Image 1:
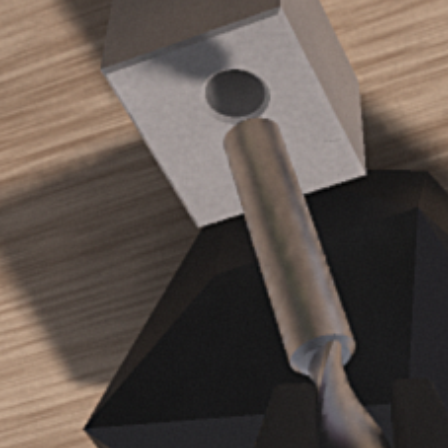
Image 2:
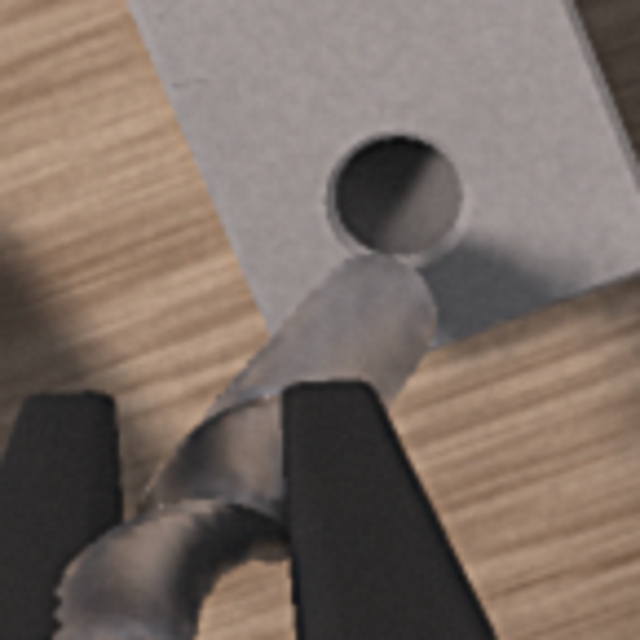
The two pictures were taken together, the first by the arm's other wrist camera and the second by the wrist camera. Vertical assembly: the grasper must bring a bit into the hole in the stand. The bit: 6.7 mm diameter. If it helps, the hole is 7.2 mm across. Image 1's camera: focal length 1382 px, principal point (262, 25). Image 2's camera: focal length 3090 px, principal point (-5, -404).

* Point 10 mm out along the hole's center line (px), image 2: (416, 269)
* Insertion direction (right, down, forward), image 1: [0.01, -0.57, 0.82]
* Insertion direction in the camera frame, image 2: [0.04, -0.18, 0.98]
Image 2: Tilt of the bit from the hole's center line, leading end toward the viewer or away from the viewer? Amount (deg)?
Away, 13°
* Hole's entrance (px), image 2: (399, 200)
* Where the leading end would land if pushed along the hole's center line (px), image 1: (251, 79)
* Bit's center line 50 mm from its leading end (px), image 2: (151, 607)
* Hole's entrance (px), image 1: (234, 96)
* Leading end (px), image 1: (250, 133)
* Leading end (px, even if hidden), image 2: (376, 312)
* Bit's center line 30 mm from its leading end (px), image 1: (324, 360)
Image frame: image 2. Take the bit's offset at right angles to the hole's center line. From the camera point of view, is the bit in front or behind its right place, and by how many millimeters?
Behind, 2 mm
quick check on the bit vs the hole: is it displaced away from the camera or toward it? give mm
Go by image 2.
away from the camera, 2 mm
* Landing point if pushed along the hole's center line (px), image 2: (362, 240)
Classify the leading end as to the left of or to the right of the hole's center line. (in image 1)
Right
